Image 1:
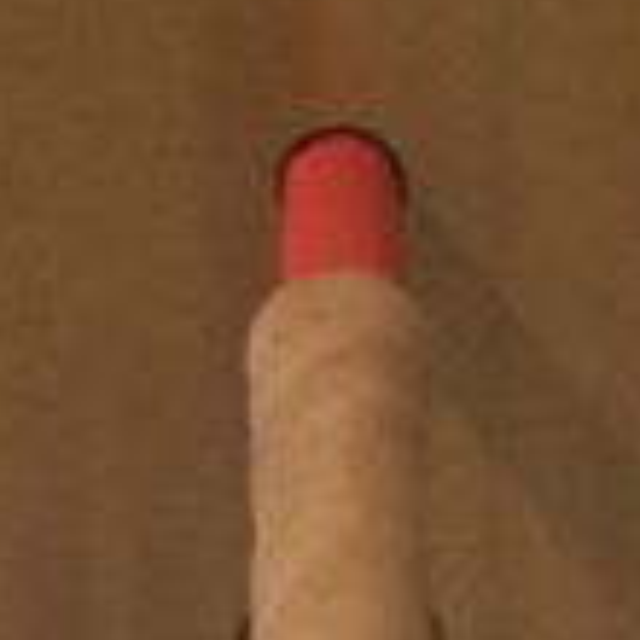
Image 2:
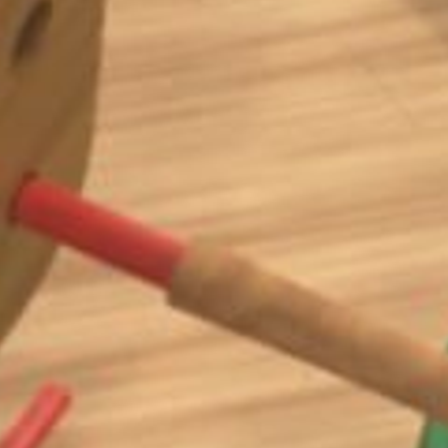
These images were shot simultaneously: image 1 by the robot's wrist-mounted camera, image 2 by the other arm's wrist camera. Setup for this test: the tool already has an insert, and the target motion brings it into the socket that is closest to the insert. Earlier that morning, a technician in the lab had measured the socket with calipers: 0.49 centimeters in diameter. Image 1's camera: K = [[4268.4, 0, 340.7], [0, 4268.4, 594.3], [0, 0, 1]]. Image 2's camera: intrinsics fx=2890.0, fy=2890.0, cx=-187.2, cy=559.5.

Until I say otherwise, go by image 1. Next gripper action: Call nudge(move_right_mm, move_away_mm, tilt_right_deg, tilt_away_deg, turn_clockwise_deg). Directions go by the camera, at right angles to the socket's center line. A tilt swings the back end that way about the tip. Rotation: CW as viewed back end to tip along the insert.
nudge(0.0, 0.0, 0, 0, 0)
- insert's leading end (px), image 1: (341, 189)
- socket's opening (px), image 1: (341, 188)
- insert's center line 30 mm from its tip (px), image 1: (341, 560)
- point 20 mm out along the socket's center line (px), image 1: (341, 419)
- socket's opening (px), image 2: (22, 198)
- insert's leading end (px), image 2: (24, 199)
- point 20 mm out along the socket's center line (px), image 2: (239, 295)
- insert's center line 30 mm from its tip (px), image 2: (353, 347)
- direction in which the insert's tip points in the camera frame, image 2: [-0.85, -0.43, 0.29]
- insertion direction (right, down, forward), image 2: [-0.85, -0.43, 0.29]
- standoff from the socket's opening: 0.2 mm
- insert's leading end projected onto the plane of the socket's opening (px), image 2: (22, 198)
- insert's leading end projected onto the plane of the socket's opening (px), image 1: (341, 188)
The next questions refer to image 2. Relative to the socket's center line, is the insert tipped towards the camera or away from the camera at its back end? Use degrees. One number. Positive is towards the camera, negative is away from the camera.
0
